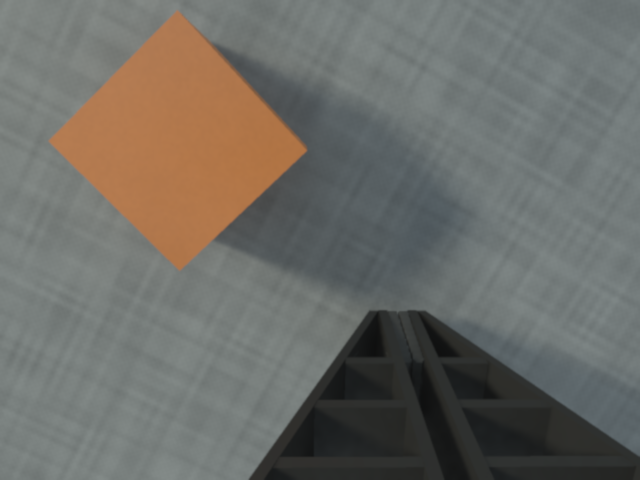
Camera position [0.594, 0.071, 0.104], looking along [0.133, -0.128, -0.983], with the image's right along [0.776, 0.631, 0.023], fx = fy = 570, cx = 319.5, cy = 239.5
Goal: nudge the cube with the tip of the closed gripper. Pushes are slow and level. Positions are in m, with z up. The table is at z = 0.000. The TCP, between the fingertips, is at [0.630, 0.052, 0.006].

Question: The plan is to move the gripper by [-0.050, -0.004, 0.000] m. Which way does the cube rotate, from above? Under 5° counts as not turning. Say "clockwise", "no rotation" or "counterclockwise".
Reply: clockwise
